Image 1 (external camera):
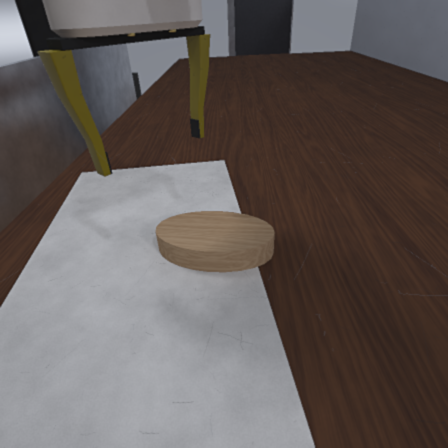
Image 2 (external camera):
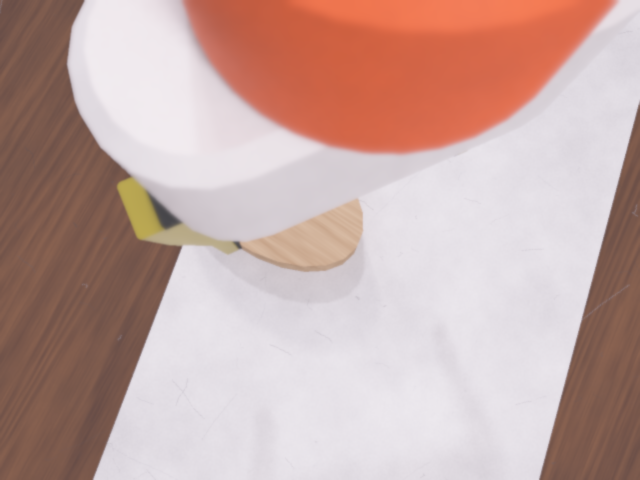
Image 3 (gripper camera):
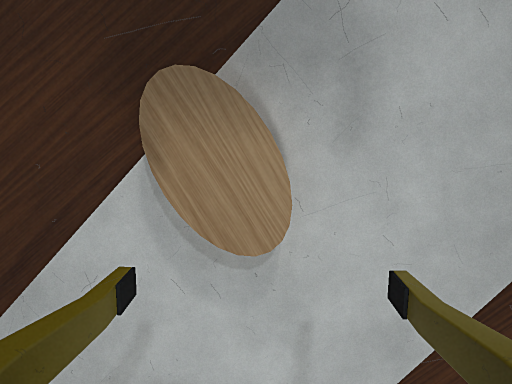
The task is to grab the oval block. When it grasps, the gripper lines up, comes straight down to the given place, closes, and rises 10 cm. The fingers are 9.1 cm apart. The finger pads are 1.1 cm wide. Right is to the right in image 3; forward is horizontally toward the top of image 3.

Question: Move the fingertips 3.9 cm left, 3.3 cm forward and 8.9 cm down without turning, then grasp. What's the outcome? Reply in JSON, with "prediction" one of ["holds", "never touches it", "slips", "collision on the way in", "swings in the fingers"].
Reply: {"prediction": "collision on the way in"}

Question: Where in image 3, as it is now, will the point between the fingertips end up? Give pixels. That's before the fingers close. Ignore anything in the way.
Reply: [193, 165]

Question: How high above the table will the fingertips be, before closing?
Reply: 1.1 cm

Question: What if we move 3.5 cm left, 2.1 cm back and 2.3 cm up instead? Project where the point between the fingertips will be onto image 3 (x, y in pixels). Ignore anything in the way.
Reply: [151, 374]

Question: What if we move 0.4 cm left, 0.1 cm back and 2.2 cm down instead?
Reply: [253, 263]

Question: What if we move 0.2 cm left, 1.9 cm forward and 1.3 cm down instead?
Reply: [255, 221]
